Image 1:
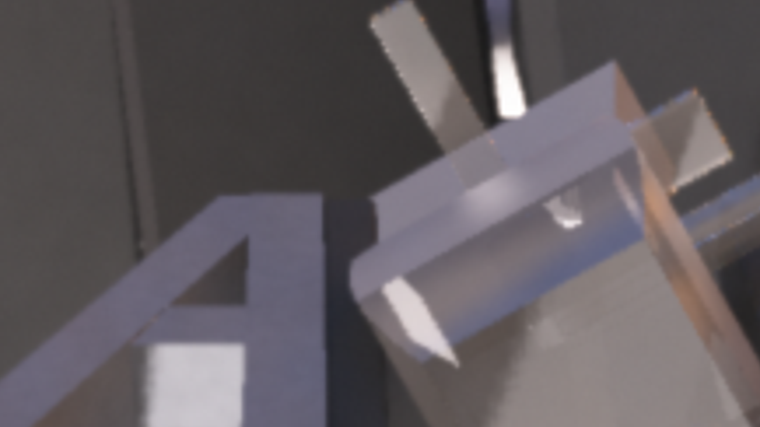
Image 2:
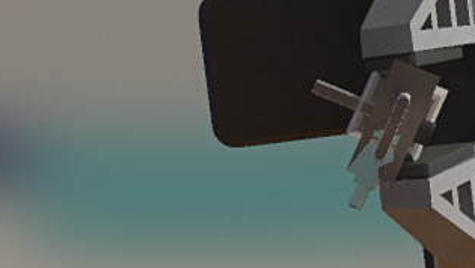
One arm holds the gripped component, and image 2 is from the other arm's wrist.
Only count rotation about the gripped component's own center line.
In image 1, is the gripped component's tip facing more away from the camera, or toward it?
Away
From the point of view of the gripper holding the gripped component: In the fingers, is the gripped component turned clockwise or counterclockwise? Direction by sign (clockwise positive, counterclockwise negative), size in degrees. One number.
-30
